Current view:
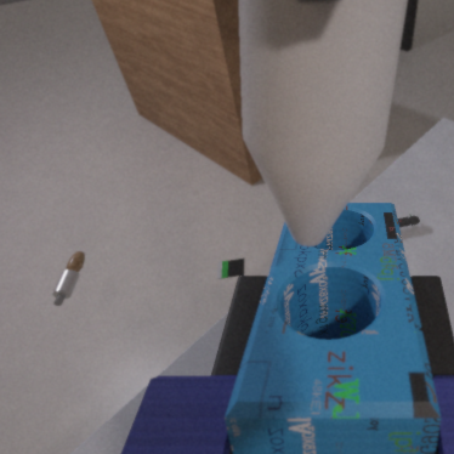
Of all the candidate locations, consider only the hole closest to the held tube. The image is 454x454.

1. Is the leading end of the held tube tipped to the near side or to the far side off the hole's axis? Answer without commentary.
Far side

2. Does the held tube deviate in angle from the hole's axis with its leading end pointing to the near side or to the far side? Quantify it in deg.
Far side, 3°

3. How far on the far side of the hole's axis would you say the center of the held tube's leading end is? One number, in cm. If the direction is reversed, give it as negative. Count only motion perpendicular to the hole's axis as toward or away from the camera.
-0.9

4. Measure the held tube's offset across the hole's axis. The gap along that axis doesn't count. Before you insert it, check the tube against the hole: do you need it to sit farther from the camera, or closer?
Farther

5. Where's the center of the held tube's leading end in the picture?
(308, 236)

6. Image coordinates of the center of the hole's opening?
(331, 295)

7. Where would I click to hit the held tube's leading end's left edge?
(293, 236)

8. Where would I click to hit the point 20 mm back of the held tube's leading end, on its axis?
(314, 146)

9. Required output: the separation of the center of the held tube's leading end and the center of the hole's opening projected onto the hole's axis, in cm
2.5 cm

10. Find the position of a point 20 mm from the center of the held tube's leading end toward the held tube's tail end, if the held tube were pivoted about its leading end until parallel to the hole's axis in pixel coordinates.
(303, 144)

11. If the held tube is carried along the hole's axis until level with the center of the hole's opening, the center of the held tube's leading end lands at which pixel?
(313, 325)
